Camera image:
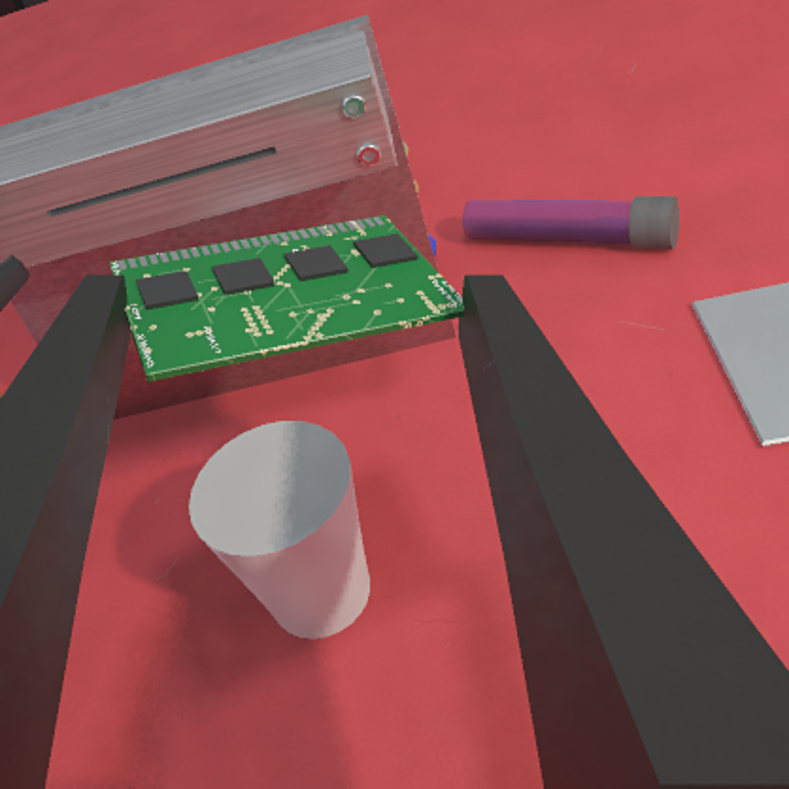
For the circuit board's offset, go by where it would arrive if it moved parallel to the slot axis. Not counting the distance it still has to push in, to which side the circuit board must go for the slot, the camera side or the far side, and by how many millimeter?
To the far side, 9.8 mm.

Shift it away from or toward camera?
Away

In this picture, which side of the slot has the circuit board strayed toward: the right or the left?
It has strayed toward the right.

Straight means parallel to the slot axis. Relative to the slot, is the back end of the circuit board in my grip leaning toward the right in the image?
Yes

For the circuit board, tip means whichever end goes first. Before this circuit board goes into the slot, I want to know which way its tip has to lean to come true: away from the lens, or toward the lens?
Toward the lens

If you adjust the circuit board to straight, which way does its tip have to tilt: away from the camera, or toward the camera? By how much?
Toward the camera, 8.3 degrees

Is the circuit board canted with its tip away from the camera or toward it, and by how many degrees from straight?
Tip away from the camera, 8.3°

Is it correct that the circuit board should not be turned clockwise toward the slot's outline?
Yes

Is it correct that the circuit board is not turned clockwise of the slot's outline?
No

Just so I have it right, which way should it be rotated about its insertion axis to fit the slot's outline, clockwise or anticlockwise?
Anticlockwise
